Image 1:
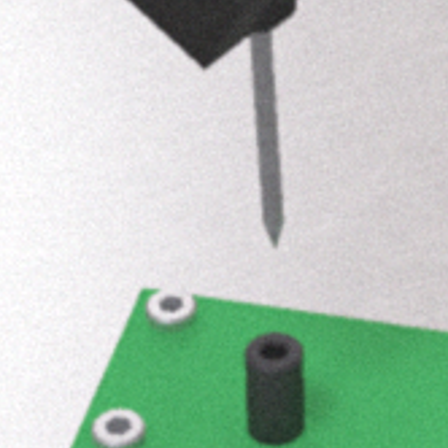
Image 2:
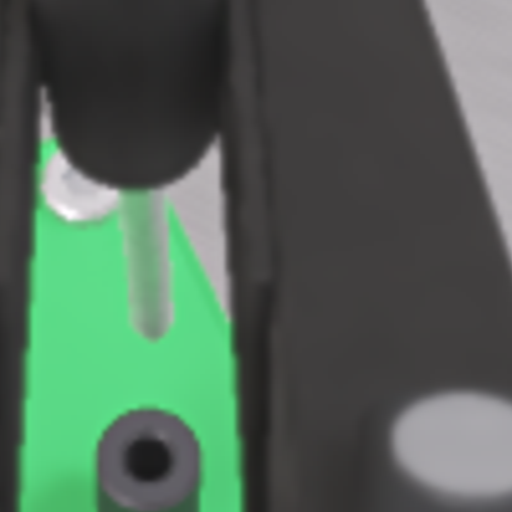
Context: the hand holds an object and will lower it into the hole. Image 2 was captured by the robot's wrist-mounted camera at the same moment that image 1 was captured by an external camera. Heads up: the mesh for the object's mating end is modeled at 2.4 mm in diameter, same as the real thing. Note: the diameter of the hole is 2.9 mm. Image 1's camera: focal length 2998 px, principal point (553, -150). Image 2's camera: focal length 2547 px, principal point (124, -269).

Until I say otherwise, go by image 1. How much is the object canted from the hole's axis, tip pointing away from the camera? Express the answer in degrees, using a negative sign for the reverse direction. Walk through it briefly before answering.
If it were straight, the object would be seen about 50° from end-on
It's seen about 54° from end-on
Its top leans 54 - 50 = 4° away from the camera, so its tip points toward the camera
Final answer: -4

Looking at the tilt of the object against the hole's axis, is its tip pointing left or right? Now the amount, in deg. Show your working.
Tip at (275, 247)
20 mm back along its center line: (264, 96)
If it were straight, that would be at (271, 104)
The difference has a component of 6.9 px left
At about 9.31 px/mm, that's 6.9 / 9.31 = 0.7 mm
Its top leans asin(0.7 / 20) = 2° that way, so its tip points right
Final answer: right, 2°
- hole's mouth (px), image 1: (274, 349)
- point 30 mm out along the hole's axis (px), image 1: (269, 142)
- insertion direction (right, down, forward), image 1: [-0.03, 0.84, 0.54]
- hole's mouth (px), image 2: (148, 456)
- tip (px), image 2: (154, 340)
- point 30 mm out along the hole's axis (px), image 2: (150, 240)
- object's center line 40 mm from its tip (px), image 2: (128, 30)
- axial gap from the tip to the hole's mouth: 15.7 mm
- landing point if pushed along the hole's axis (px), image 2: (152, 445)
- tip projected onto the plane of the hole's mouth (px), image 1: (277, 353)

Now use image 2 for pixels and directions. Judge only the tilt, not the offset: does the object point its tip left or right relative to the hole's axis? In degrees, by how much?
right, 2°

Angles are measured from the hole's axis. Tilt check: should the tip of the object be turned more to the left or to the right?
left
